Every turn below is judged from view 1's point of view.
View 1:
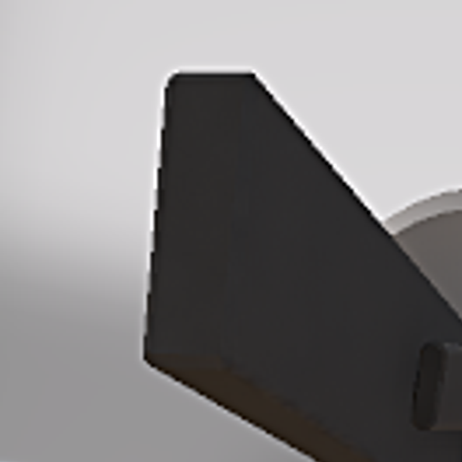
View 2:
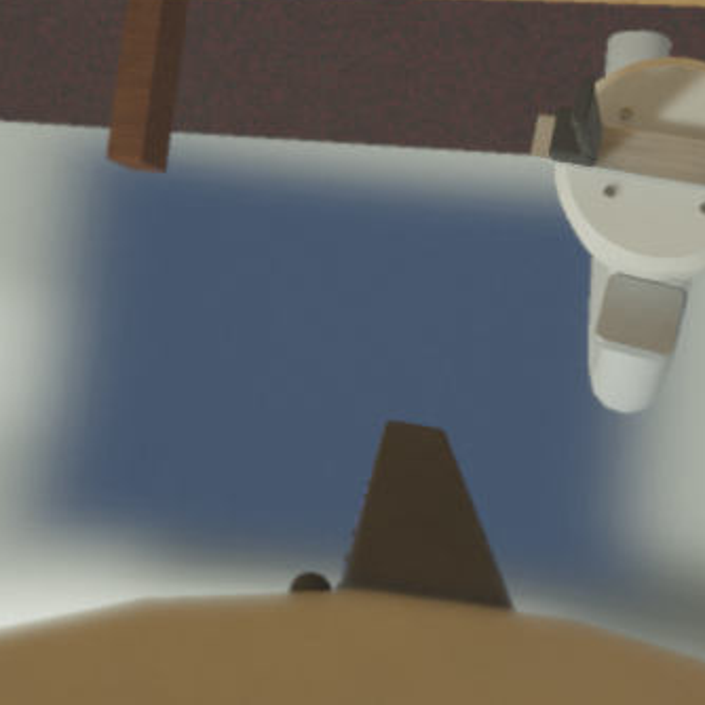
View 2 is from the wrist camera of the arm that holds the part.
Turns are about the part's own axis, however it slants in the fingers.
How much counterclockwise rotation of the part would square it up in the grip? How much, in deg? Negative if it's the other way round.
-7

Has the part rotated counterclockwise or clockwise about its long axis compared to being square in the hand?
Counterclockwise
